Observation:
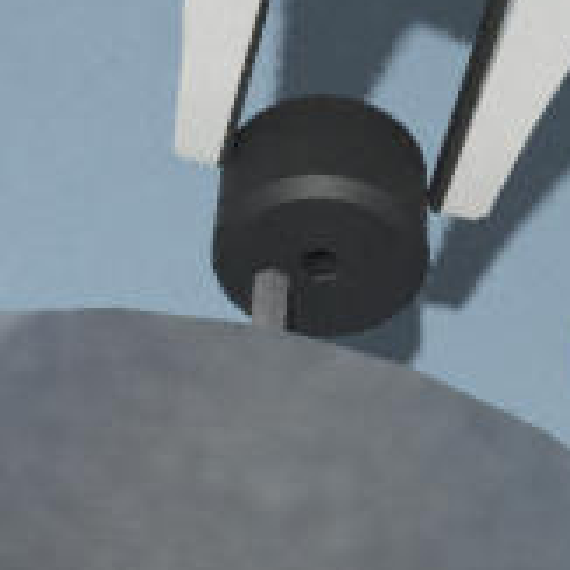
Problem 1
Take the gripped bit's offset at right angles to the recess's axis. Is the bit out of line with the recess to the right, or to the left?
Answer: left
